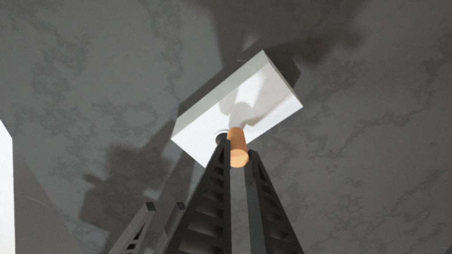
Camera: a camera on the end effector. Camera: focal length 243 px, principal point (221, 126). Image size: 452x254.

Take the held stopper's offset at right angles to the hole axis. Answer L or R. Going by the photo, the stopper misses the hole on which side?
R

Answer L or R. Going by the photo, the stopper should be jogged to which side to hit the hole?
L

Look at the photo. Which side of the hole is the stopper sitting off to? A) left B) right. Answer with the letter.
B

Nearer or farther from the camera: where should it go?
farther

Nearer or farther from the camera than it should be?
nearer
